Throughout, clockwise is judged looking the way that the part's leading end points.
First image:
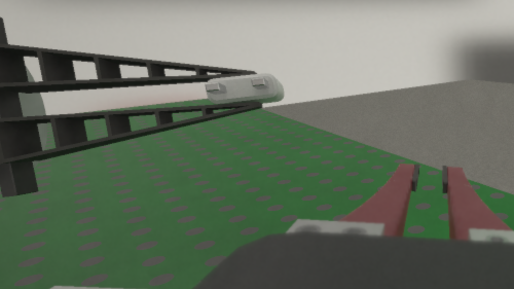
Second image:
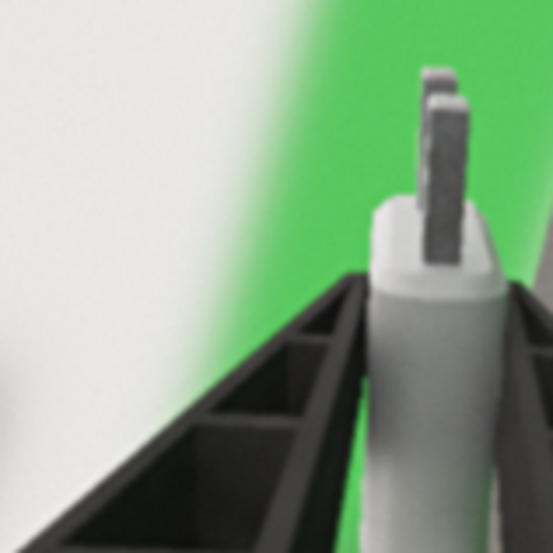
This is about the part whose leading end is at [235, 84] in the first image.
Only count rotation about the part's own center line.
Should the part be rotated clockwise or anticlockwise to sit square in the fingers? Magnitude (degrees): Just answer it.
Anticlockwise, 3°
